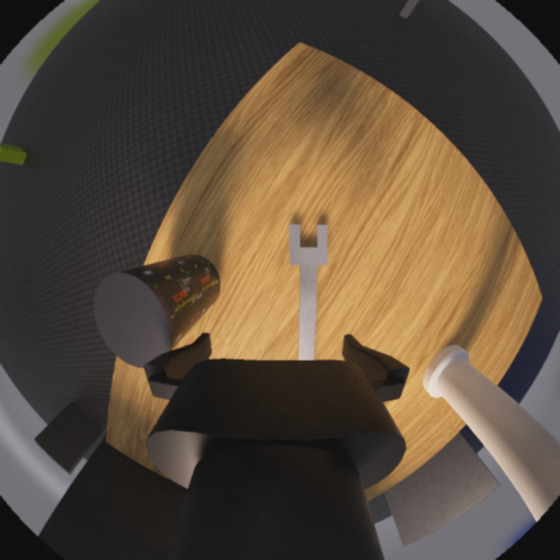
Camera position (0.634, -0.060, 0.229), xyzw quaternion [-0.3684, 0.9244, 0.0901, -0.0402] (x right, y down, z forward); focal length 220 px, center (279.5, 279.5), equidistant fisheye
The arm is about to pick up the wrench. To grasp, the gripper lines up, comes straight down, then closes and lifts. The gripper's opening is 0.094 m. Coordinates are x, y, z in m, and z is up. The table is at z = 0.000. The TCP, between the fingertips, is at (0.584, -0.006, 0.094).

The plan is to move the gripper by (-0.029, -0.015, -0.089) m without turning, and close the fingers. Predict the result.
It's held firmly, and lifts cleanly.
